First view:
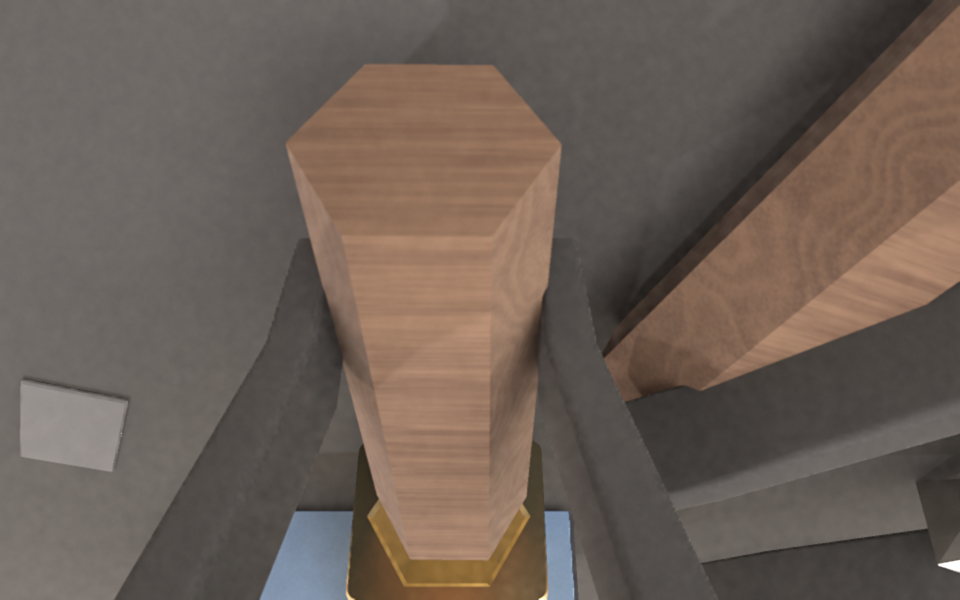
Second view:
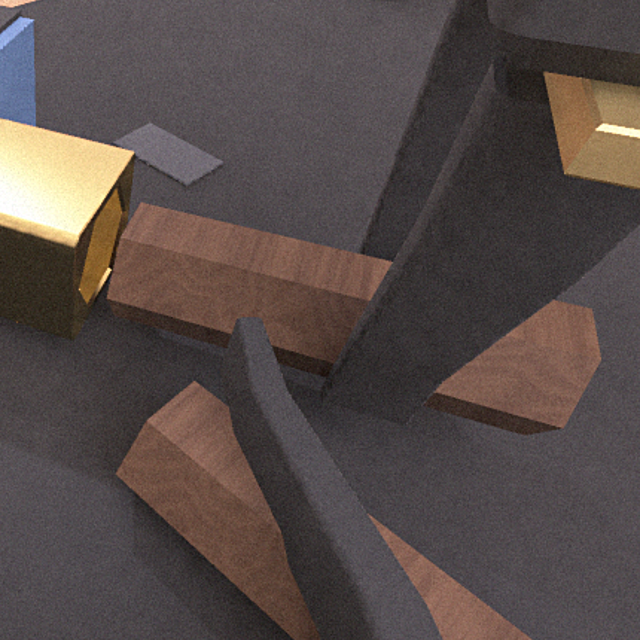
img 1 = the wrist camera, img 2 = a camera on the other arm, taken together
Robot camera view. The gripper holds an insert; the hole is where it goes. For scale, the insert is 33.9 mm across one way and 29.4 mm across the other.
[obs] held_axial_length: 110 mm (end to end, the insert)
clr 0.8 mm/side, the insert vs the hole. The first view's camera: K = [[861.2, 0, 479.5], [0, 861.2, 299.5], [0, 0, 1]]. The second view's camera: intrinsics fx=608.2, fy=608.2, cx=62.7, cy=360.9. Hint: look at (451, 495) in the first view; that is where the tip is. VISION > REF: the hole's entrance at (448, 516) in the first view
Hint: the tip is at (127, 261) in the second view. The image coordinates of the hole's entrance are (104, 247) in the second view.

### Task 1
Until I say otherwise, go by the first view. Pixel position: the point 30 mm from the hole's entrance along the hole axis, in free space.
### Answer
(444, 456)
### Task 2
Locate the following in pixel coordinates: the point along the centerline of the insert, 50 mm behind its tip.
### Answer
(442, 387)
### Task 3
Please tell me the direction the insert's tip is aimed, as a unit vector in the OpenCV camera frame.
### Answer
[0.00, 0.58, 0.82]
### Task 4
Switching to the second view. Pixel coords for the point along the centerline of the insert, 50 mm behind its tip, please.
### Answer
(302, 307)
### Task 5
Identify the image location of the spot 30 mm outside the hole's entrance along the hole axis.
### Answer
(203, 277)
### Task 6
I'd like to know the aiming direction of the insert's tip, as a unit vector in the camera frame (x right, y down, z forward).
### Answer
[-0.92, -0.29, 0.27]
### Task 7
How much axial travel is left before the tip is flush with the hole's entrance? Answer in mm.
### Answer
7.7 mm
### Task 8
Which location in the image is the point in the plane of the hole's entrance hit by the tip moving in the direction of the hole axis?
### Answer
(102, 253)
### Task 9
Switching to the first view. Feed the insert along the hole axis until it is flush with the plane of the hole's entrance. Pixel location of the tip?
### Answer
(452, 509)
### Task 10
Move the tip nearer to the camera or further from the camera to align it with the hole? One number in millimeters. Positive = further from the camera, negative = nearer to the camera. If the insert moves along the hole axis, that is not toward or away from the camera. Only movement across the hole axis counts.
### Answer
-1.5
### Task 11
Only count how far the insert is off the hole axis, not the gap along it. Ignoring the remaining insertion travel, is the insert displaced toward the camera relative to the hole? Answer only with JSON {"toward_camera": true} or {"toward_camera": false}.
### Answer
{"toward_camera": false}
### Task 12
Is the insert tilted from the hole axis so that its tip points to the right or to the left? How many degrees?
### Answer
Right, 0.5°
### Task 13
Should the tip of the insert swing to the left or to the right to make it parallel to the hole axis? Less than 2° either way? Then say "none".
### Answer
none
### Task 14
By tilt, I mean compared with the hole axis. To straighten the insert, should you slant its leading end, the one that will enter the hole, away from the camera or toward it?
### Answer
toward
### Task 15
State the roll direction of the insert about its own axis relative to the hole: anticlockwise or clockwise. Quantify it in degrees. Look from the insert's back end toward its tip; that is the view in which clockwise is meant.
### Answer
Clockwise, 0.8°
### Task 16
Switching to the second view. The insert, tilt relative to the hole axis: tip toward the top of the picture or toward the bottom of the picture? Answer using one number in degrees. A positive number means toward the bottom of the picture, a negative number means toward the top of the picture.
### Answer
1.7
